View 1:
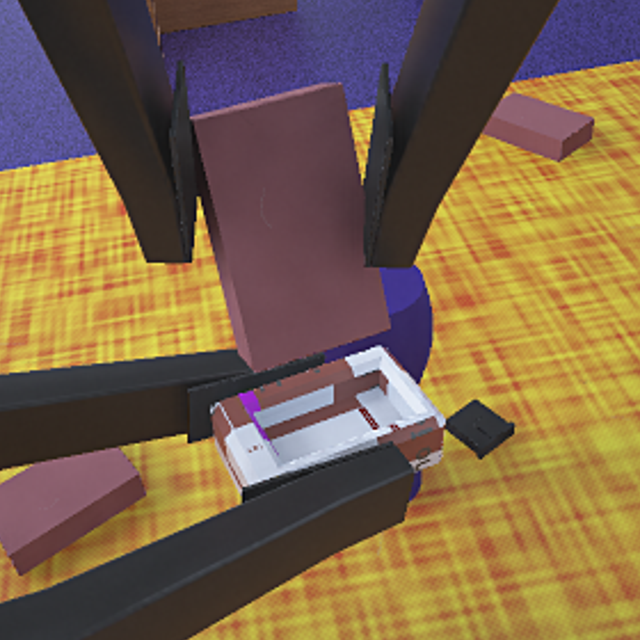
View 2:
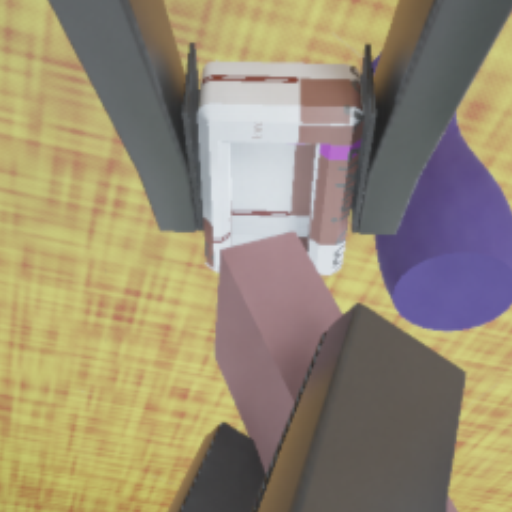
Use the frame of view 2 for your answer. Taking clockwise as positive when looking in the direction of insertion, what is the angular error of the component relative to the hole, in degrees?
3.7°
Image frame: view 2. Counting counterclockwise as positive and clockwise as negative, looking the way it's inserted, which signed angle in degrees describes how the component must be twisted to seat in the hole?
3.7°
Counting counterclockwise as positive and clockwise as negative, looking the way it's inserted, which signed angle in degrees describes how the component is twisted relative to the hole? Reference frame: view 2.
-3.7°
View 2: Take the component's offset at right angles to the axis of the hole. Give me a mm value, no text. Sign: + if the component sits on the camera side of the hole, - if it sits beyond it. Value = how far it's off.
7
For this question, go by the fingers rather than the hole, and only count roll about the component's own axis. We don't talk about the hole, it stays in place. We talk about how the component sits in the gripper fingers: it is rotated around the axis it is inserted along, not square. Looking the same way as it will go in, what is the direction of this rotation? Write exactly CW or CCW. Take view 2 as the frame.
CCW
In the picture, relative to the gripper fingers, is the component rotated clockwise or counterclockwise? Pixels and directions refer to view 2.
It's rotated counterclockwise.
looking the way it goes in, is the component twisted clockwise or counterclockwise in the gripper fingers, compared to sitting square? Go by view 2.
counterclockwise
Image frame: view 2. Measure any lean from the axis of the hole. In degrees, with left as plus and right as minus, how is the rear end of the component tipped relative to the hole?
-23.4°
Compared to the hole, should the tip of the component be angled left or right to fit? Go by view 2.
Right.
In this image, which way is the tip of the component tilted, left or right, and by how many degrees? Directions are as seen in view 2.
Left, 23.4 degrees
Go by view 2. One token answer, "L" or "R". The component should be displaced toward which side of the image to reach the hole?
R
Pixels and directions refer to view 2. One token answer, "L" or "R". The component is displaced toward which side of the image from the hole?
L
